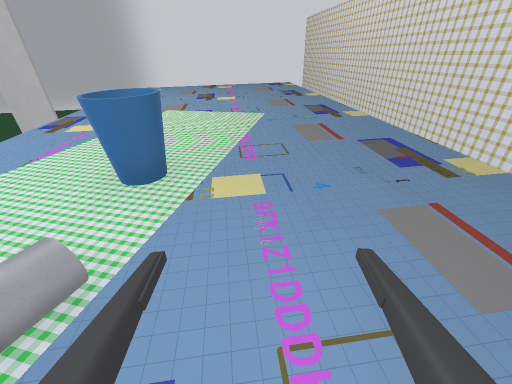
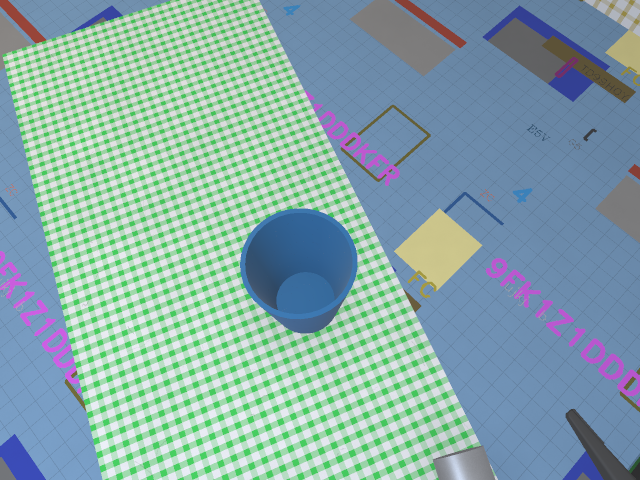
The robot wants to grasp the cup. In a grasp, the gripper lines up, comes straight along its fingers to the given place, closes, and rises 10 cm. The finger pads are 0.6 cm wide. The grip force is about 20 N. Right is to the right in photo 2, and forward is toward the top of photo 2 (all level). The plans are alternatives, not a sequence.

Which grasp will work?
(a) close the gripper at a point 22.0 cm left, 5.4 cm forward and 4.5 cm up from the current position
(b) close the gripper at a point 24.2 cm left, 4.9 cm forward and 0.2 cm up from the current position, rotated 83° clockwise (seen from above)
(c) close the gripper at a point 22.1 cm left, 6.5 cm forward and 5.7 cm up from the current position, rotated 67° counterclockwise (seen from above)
(a)

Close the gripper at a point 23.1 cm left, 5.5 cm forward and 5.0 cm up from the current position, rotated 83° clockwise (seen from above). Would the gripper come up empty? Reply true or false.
false

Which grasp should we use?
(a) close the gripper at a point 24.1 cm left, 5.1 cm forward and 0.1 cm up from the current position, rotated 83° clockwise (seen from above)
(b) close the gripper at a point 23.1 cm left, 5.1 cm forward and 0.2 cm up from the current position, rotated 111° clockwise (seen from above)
(b)
